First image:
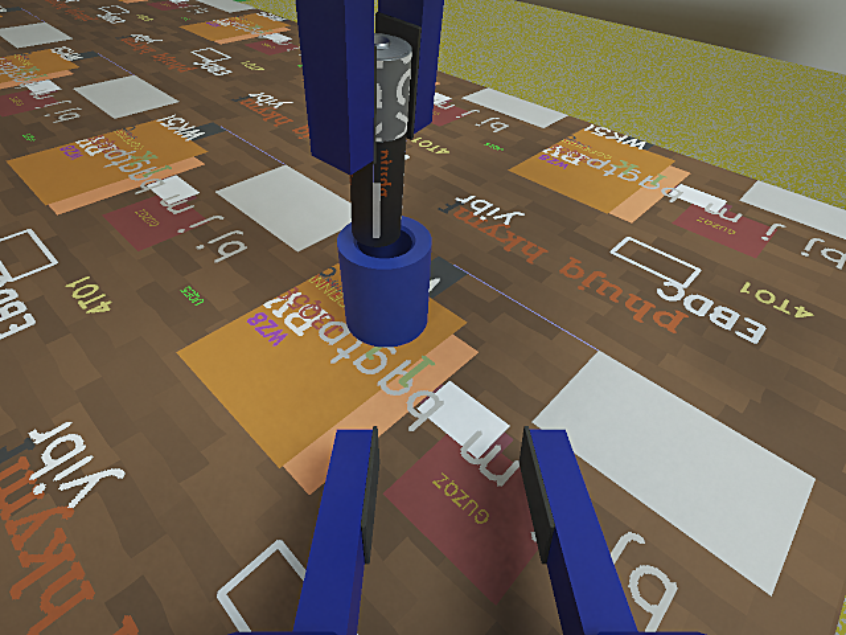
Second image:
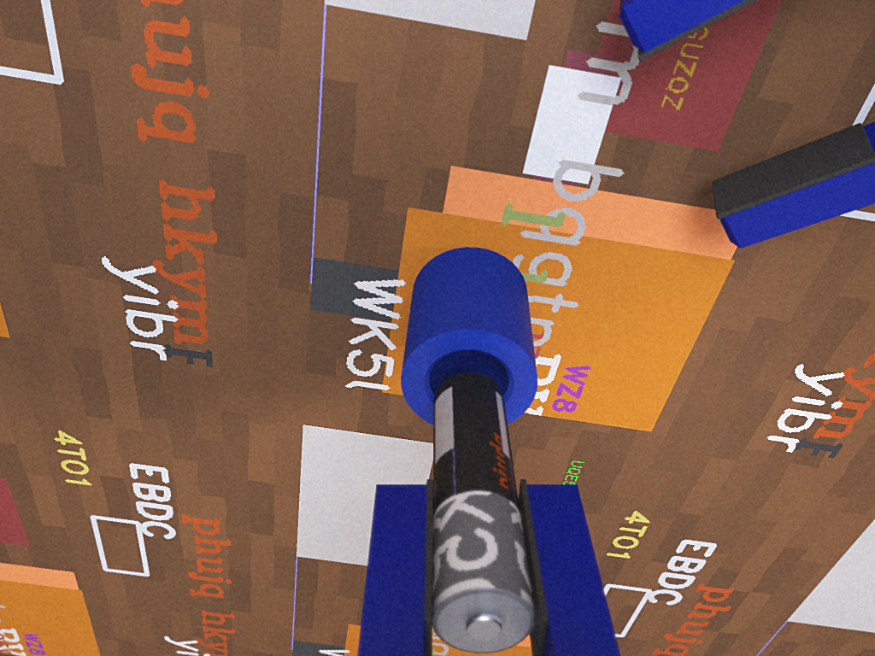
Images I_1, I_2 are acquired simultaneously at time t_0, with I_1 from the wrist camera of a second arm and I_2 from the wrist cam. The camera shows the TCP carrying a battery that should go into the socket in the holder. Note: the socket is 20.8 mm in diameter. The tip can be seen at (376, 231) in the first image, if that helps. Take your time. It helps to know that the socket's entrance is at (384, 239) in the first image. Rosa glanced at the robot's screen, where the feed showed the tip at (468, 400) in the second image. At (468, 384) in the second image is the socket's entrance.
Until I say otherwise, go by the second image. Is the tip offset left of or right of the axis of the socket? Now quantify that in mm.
0.0 mm

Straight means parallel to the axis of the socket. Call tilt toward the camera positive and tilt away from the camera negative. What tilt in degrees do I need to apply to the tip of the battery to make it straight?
+5°

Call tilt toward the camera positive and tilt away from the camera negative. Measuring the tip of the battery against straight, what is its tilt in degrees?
-5°

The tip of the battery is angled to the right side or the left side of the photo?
It is angled to the left side.

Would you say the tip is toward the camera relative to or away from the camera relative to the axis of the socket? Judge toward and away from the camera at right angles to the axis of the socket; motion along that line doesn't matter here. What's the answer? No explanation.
away

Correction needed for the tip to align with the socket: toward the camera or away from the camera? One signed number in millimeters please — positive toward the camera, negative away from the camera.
3.9
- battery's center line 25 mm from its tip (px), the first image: (377, 173)
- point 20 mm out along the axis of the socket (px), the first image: (383, 191)
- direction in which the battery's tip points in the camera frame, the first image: [-0.08, 0.65, 0.76]
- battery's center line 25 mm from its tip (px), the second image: (473, 467)
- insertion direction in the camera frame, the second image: [0.04, -0.59, 0.81]
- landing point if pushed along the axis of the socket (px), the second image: (468, 395)
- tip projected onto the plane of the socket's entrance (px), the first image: (376, 236)
